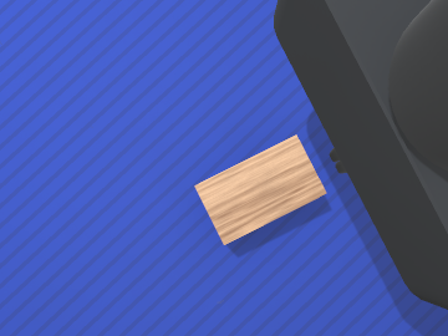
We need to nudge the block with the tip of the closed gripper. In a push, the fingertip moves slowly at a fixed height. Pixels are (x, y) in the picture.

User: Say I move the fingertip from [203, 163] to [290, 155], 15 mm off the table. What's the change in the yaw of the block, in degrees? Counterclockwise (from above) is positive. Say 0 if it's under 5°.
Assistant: -13
